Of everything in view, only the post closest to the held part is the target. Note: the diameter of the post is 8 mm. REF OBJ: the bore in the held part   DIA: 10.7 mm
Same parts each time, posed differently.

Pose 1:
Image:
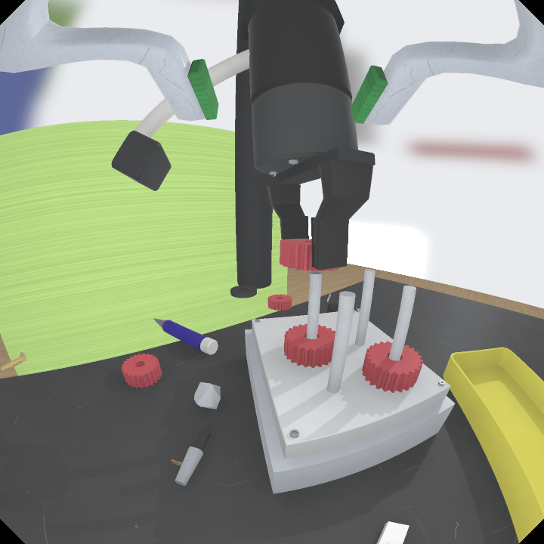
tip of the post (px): [316, 272]

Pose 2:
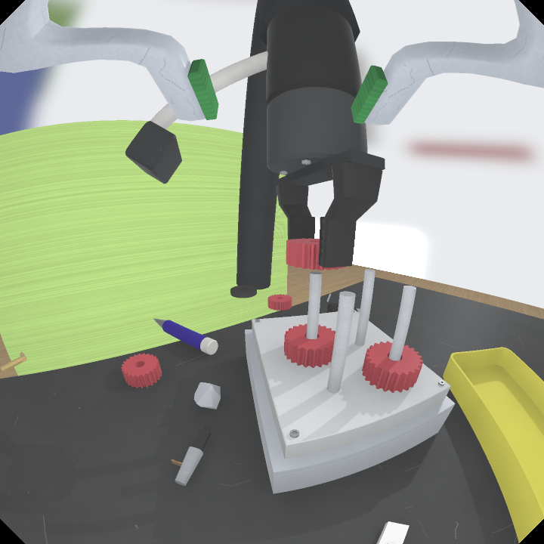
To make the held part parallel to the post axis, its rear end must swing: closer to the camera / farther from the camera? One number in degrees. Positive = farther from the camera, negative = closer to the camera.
0
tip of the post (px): [316, 272]

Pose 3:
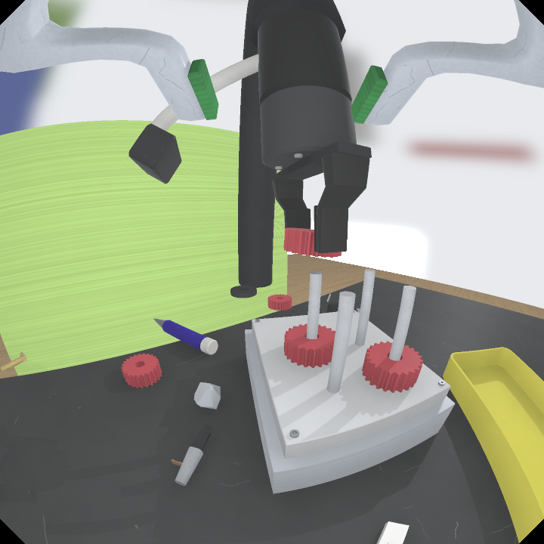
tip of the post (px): [316, 272]

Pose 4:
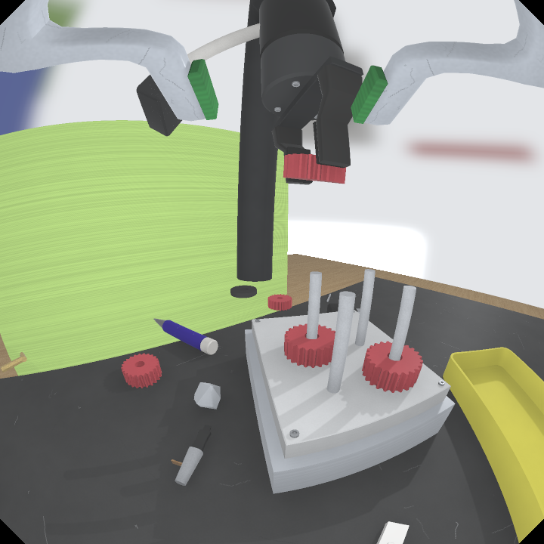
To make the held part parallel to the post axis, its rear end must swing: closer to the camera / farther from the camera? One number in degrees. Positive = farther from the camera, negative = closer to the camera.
8
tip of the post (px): [316, 272]

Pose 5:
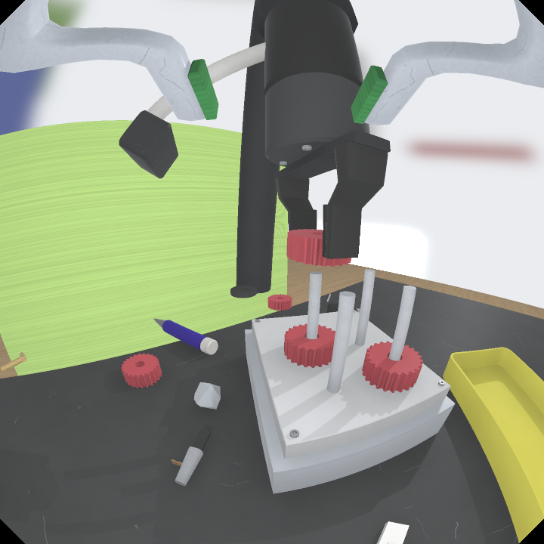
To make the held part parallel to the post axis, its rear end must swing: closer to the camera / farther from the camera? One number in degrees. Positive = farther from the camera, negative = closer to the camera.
4
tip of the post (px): [316, 272]

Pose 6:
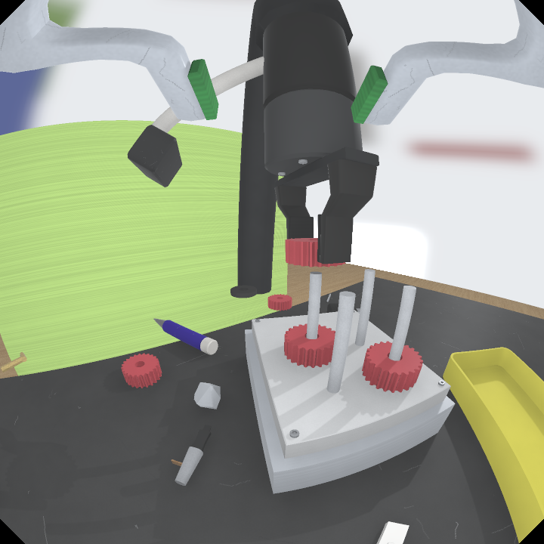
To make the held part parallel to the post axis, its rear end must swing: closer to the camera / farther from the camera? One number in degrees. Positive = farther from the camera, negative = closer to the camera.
-1
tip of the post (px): [316, 272]

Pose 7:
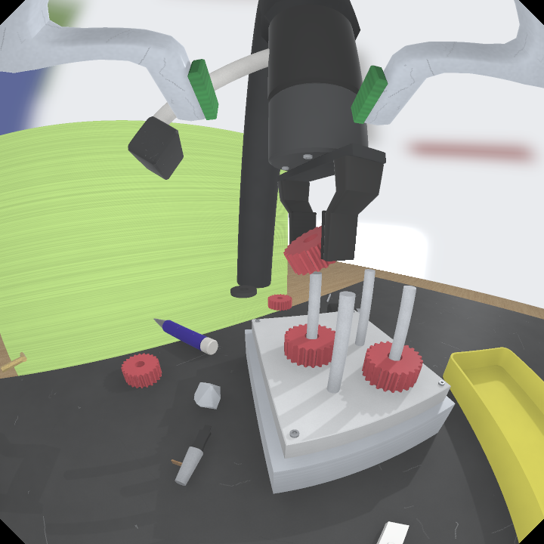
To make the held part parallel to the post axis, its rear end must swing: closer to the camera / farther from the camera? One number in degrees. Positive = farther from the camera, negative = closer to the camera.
14
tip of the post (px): [316, 272]

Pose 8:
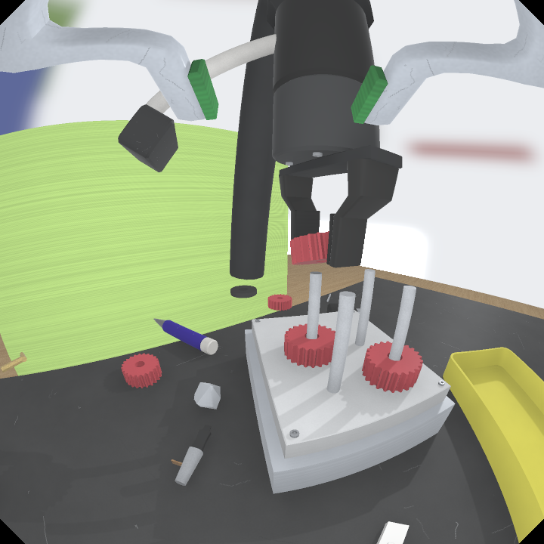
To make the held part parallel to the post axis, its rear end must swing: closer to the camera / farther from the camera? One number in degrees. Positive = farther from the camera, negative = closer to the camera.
-14
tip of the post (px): [316, 272]
